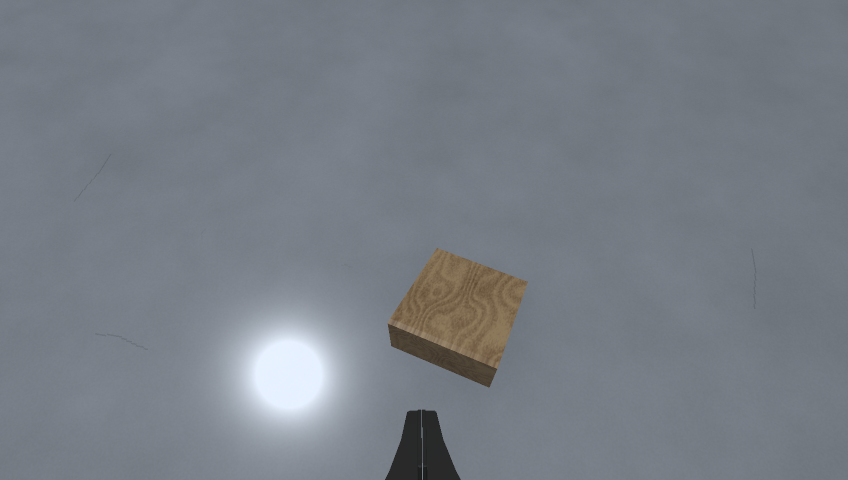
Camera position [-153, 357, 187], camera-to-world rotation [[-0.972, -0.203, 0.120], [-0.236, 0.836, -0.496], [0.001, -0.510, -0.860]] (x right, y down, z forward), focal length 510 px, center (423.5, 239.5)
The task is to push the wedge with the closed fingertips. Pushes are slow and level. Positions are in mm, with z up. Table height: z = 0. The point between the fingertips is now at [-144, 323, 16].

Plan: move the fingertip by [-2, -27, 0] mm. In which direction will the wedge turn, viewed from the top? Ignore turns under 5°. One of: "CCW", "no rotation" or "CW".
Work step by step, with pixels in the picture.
The push goes from [421, 415] to [447, 339].
In the picture, it goes mostly up.
The center of mass is at [456, 319]. Projected to the push's height, it's at [458, 311].
The push's line passes through the center of mass.
Pushing up, through the center of mass, slides it with almost no turn.
Answer: no rotation

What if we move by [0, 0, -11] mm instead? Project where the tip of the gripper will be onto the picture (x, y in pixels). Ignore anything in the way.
[421, 423]
